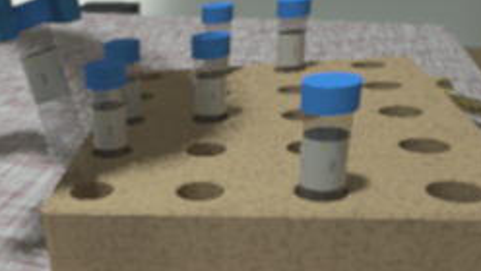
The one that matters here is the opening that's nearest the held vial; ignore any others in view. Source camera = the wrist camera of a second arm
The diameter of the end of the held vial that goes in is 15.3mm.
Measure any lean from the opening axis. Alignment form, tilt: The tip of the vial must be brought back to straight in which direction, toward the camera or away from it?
The tip must be brought back 7° away from the camera.
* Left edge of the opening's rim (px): (70, 192)
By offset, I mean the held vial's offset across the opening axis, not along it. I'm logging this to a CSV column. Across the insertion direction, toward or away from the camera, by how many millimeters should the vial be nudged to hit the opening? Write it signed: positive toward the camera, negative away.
8.8
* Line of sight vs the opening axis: 65°
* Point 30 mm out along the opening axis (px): (84, 119)
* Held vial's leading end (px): (79, 179)
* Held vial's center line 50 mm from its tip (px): (41, 63)
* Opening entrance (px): (92, 190)
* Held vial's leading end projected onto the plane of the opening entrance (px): (79, 182)
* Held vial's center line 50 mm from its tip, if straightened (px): (65, 60)
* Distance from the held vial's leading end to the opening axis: 10.0 mm
